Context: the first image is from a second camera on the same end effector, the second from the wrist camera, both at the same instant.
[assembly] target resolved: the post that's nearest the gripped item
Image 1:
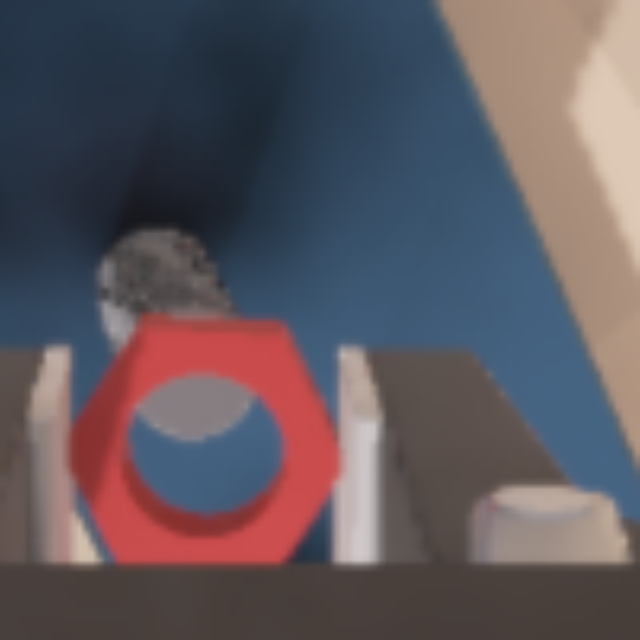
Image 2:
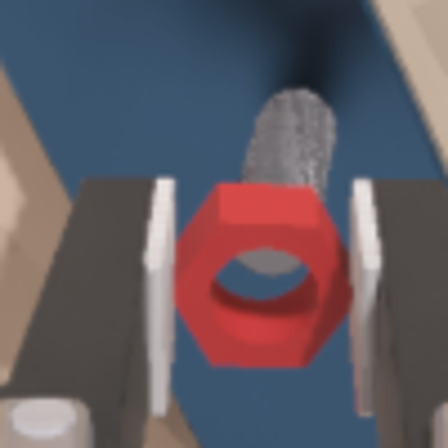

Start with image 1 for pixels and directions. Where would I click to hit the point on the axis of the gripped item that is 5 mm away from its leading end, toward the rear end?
(204, 448)
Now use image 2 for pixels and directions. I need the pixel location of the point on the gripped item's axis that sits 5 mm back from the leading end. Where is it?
(262, 279)
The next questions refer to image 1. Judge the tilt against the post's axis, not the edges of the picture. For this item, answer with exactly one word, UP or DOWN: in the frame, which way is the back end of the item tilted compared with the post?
UP
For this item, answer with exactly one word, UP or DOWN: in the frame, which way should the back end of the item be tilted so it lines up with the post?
DOWN
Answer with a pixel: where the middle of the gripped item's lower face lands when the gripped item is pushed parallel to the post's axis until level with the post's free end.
(194, 402)
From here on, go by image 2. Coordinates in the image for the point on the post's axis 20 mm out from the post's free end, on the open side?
(249, 318)
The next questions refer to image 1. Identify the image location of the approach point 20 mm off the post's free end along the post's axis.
(223, 443)
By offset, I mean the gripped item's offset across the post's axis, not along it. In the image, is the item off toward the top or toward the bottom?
Bottom
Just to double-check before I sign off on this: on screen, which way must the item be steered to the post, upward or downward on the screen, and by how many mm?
Upward, 2.1 mm
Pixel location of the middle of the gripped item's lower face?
(207, 435)
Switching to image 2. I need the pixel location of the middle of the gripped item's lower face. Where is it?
(260, 254)
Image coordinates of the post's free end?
(270, 234)
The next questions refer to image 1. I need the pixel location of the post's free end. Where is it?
(193, 373)
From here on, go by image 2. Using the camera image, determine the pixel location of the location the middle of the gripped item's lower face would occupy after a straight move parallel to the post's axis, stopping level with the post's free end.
(270, 216)
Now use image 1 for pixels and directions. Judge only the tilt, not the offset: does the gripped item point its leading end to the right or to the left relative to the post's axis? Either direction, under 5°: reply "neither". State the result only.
Right
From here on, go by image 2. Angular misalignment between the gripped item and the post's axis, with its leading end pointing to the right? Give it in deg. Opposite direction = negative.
-9
